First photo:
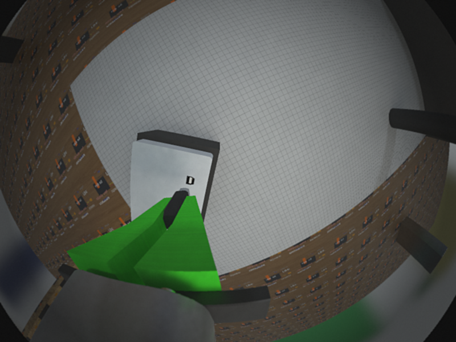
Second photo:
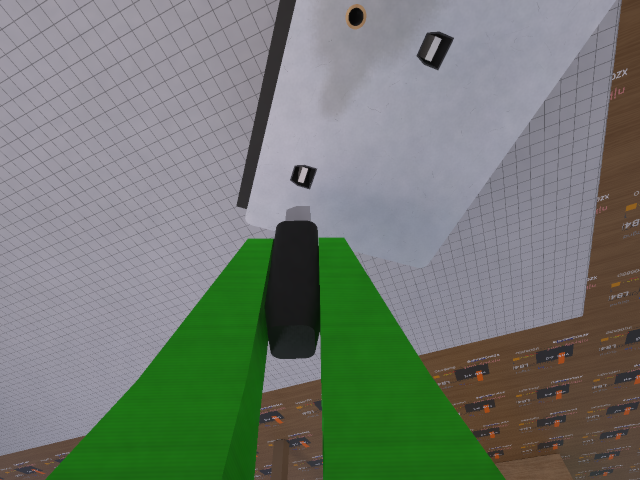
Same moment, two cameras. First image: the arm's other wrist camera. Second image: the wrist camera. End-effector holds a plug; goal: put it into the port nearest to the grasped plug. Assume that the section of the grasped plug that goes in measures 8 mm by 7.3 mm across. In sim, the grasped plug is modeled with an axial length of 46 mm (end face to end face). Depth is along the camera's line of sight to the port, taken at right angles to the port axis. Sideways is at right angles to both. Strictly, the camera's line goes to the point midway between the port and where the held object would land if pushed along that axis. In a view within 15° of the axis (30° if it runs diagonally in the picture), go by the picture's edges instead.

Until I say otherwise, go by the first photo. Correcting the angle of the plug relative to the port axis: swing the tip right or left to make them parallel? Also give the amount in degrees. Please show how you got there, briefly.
Tip at [185, 191]
30 mm back along its center line: [177, 209]
If it were straight, that would be at [177, 209]
The difference has a component of 0.2 px left
At about 1.43 px/mm, that's 0.2 / 1.43 = 0.1 mm
Its rear end leans asin(0.1 / 30) = 0° that way
=> 0°

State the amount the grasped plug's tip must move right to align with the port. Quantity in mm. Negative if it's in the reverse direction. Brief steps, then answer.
Tip at [185, 191], port at [190, 180]
Gap along the axis ≈ 28.2 mm
Pushed straight in, it lands at [190, 180]
Its miss has a component of 0.5 px right
Scale that way ≈ 0.97 px/mm
Offset = 0.5 / 0.97 = 0.5 mm
=> -0.5

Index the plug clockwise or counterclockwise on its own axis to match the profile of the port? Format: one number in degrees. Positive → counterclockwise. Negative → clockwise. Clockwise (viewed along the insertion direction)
-19
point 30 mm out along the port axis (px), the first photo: [184, 192]
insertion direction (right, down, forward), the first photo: [-0.03, -0.29, 0.96]
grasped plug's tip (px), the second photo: [298, 216]
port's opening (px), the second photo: [302, 176]
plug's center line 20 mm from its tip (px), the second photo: [296, 257]
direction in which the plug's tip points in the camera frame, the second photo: [-0.02, -0.60, 0.80]
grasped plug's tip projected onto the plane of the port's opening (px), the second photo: [301, 176]

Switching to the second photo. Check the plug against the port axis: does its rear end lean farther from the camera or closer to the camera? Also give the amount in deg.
0°

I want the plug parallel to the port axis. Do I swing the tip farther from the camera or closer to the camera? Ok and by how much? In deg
0°
